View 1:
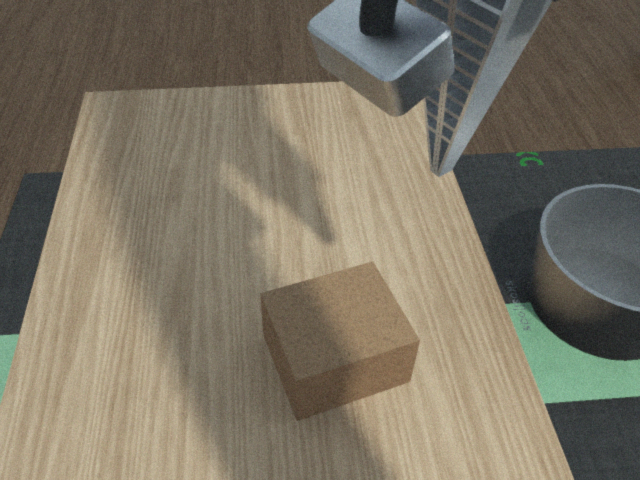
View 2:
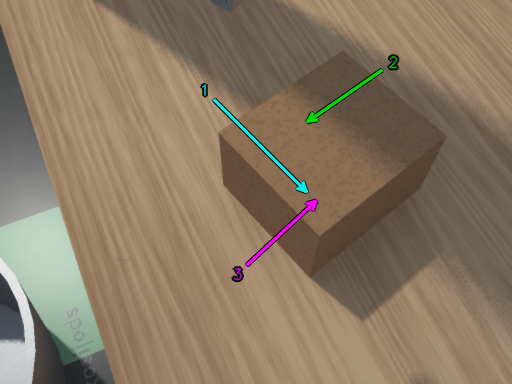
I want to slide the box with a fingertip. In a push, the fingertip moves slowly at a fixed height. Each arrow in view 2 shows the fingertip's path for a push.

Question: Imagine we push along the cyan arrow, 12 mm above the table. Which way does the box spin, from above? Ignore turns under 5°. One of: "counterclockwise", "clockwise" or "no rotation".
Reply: counterclockwise
